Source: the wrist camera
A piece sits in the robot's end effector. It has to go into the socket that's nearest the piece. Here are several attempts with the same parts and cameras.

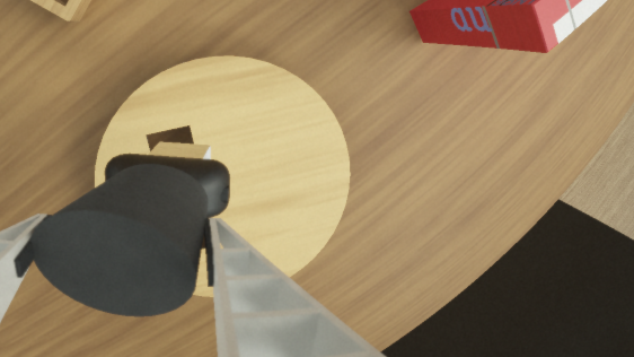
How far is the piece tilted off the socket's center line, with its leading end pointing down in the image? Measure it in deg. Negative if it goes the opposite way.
-3
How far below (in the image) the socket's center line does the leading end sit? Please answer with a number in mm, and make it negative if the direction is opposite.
-0.9
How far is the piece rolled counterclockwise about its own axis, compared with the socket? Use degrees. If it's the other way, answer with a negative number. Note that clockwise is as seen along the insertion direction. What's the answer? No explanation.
-13
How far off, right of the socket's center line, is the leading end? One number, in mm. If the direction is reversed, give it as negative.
7.1
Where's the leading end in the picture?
(185, 157)
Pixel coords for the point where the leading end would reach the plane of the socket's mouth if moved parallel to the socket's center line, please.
(186, 140)

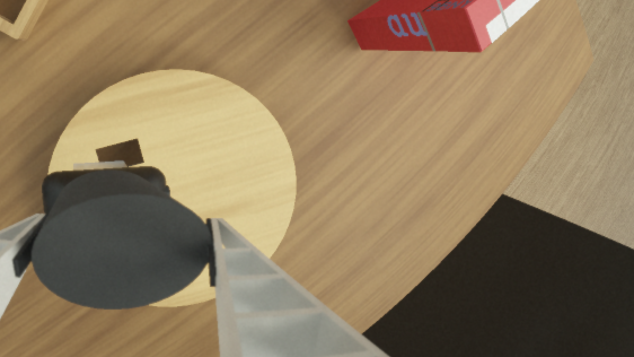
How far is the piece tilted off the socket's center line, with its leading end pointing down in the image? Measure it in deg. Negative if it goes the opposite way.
3
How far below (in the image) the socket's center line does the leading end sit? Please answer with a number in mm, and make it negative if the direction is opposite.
1.7
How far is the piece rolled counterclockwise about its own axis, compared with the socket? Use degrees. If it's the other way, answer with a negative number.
-13
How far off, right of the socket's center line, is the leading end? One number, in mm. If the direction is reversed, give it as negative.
-8.0
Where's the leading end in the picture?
(99, 176)
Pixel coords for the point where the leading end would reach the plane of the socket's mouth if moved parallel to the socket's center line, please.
(103, 159)

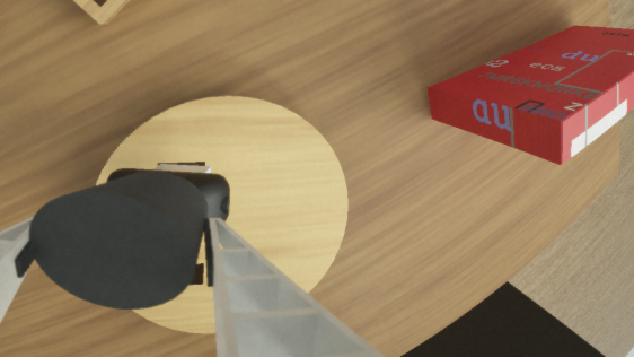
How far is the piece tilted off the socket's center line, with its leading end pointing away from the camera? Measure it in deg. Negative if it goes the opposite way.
11
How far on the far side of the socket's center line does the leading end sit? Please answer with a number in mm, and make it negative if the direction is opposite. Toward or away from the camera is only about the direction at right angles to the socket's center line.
-2.8
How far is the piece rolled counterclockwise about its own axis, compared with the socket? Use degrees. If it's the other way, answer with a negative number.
0
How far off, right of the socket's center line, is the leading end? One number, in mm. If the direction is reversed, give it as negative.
1.6
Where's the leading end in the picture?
(186, 179)
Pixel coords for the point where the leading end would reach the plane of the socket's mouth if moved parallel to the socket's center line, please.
(183, 168)

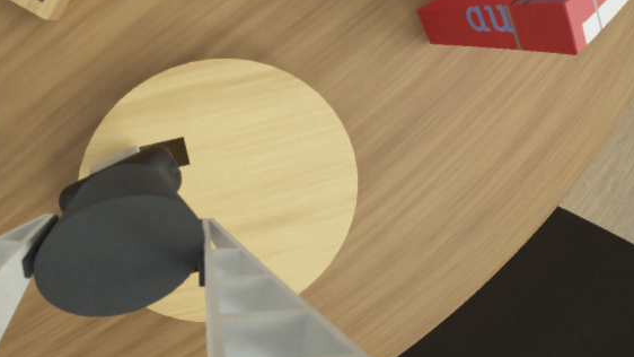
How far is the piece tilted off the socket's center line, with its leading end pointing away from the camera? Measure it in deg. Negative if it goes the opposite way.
2
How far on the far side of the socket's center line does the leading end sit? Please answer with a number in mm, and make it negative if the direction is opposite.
7.3
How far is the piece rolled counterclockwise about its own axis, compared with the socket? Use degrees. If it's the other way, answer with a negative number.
12
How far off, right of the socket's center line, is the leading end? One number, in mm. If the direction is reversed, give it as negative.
-15.9
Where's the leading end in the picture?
(120, 167)
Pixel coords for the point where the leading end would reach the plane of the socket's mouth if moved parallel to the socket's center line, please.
(121, 166)

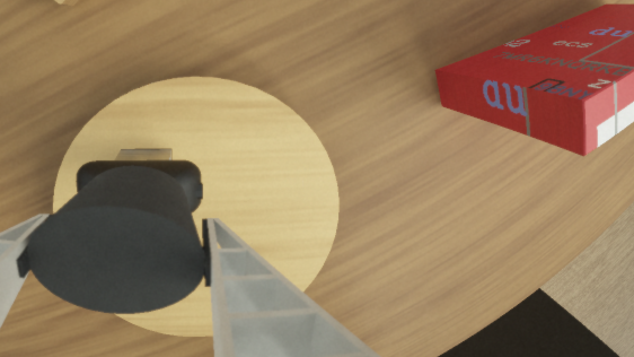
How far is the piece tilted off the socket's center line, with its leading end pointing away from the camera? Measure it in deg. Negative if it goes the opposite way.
0
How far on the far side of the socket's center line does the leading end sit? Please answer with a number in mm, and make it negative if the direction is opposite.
-0.1
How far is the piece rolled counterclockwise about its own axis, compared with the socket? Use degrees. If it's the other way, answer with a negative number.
0
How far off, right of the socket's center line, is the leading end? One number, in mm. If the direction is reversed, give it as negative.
0.0
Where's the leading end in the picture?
(146, 163)
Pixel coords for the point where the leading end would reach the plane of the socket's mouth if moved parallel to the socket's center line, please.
(146, 163)

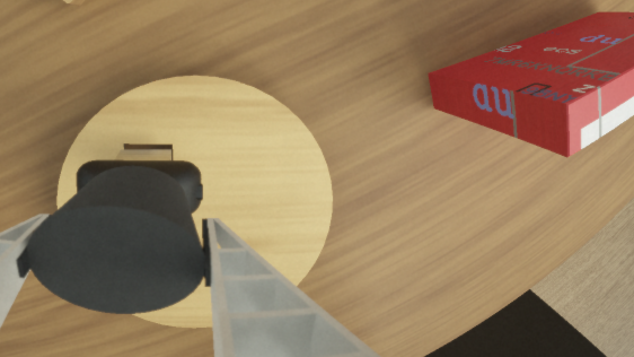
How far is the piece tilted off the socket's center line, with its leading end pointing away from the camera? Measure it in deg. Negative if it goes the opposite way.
0
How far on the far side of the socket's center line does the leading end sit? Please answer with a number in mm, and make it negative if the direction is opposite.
0.0
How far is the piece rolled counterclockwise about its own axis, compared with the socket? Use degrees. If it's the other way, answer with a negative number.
0
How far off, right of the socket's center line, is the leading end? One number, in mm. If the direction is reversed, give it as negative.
0.0
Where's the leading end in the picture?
(146, 163)
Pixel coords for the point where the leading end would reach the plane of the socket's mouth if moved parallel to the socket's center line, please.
(148, 157)

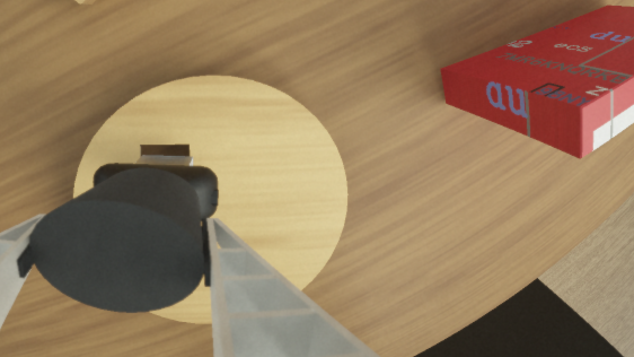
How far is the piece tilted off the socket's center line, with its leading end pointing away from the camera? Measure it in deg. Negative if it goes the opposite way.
3
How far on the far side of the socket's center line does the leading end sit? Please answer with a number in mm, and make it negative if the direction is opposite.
1.8
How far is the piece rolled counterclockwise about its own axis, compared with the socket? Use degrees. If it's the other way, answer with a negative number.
-1
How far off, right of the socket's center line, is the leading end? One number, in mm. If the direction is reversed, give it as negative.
2.0
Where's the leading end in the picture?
(168, 169)
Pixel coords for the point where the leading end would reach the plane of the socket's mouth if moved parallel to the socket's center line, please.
(169, 163)
